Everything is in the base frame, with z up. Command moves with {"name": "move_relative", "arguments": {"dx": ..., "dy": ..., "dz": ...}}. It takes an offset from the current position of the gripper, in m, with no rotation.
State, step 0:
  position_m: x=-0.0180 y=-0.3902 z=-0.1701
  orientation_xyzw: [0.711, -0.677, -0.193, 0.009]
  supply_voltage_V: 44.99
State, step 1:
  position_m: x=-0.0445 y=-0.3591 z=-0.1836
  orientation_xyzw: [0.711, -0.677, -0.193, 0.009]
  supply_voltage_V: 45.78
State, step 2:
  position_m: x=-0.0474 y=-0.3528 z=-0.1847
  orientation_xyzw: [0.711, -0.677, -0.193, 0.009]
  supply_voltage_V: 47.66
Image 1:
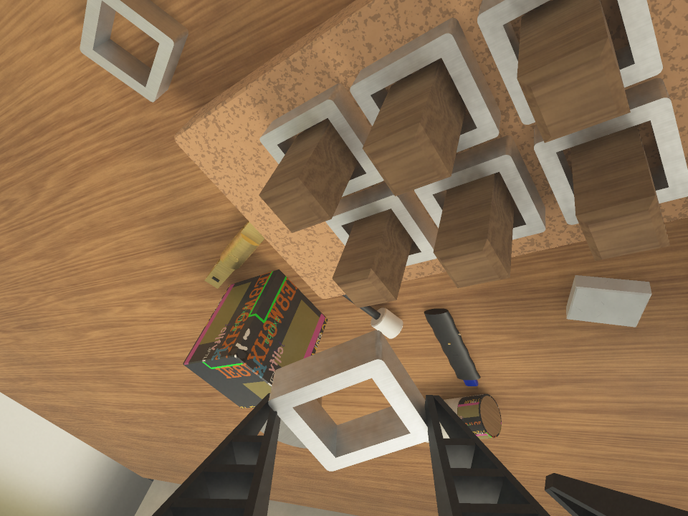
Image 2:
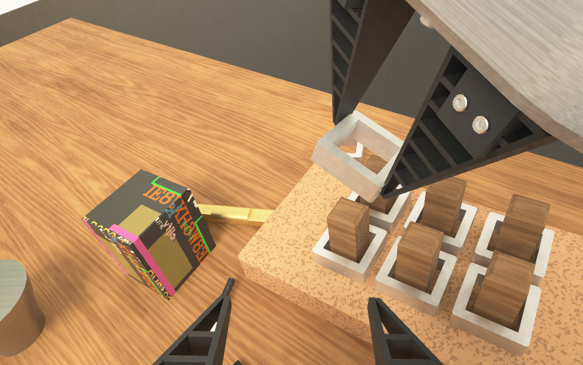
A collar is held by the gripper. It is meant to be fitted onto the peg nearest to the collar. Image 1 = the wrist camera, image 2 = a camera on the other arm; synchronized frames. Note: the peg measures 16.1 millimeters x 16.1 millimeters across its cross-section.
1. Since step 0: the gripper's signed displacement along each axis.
x=-0.0294 y=0.0374 z=-0.0146

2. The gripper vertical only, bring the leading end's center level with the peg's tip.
{"name": "move_relative", "arguments": {"dx": 0.0000, "dy": 0.0000, "dz": -0.0351}}

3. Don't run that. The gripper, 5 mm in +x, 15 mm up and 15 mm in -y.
{"name": "move_relative", "arguments": {"dx": 0.0050, "dy": -0.0150, "dz": 0.0150}}

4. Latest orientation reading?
[0.711, -0.677, -0.193, 0.009]
